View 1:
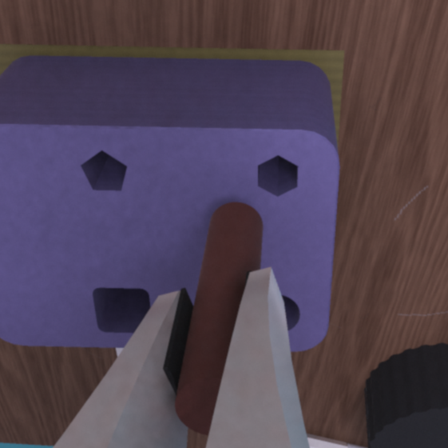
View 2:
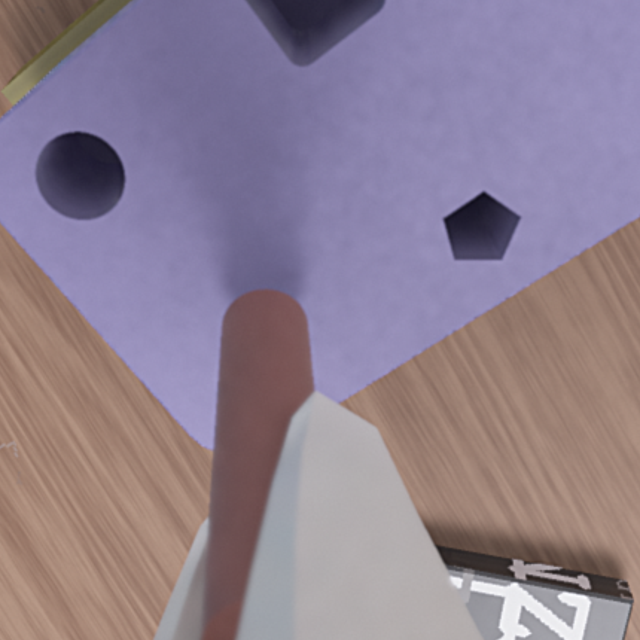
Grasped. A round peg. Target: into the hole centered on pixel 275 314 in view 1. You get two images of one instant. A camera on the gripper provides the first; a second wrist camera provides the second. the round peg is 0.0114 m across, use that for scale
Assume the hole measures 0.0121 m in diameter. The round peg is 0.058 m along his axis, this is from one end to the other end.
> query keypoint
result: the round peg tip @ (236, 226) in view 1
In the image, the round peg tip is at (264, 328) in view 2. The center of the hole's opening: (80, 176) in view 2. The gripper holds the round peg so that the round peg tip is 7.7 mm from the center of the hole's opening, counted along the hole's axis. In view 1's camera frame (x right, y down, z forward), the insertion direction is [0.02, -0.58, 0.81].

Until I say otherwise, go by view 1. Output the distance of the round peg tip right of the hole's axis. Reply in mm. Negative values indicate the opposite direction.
-10
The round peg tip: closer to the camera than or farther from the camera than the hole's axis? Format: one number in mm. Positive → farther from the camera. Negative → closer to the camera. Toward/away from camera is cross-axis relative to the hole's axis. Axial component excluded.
-29
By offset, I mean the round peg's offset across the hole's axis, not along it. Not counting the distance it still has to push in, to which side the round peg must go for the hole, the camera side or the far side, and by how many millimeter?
To the far side, 29 mm.
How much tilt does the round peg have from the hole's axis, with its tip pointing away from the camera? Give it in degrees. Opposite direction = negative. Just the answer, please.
3
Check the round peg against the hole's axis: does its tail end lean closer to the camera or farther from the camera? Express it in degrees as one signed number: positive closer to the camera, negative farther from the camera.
3
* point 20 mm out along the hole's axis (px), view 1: (273, 368)
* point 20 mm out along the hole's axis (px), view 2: (48, 226)
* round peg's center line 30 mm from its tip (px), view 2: (266, 458)
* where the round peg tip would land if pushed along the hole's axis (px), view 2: (266, 305)
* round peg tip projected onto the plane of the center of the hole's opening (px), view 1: (238, 208)
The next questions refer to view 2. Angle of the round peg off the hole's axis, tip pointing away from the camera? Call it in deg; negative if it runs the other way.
-2
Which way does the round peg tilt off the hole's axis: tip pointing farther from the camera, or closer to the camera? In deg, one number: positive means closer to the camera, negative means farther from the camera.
2
